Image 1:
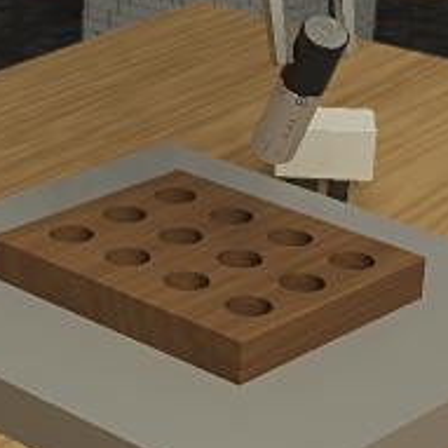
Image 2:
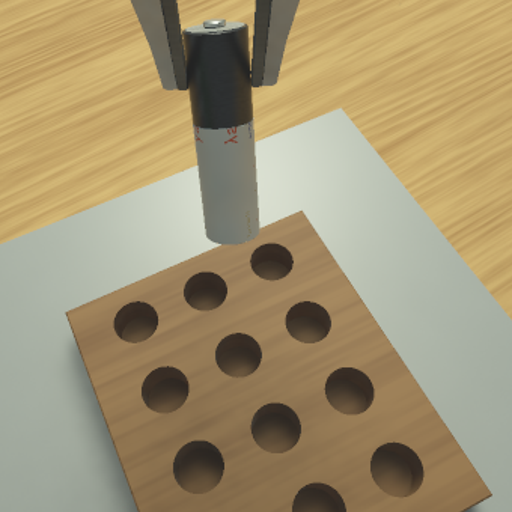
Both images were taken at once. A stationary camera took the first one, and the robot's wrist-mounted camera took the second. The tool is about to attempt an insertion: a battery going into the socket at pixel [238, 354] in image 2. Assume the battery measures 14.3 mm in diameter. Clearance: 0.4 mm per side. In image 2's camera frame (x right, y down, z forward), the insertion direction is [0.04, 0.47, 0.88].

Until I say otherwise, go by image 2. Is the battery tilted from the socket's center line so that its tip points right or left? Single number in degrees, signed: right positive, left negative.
+2
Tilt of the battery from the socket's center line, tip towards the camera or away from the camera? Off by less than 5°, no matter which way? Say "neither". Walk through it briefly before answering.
If it were straight, the battery would be seen about 32° from end-on
It's seen about 62° from end-on
Its tail end leans 62 - 32 = 30° away from the camera, so its tip points towards the camera
Final answer: towards
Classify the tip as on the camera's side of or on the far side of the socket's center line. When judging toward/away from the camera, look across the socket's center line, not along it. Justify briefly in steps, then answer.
Image 2: tip at (232, 232), socket at (238, 354)
Image 1: tip at (272, 147), socket at (239, 258)
Let g be the gap along the axis, d the offset away from image 2's camera, and s the offset to the right in image 2
s ≈ 0.4 mm
In image 2 it looks 31.9 mm out along the axis: 0.33 g + 0.94 d = 31.9
In image 1 it looks 34.3 mm out along the axis: 0.92 g - 0.35 d - 0.18 s = 34.3
Solving: g = 44.3 mm, d = 18.4 mm
Final answer: far side
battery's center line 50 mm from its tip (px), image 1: (325, 31)
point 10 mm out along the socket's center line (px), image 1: (241, 230)
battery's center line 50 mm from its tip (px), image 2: (214, 26)
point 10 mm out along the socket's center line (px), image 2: (237, 343)
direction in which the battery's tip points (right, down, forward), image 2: [0.09, 0.84, 0.53]
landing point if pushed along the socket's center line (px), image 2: (236, 303)
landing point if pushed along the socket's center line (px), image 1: (264, 280)
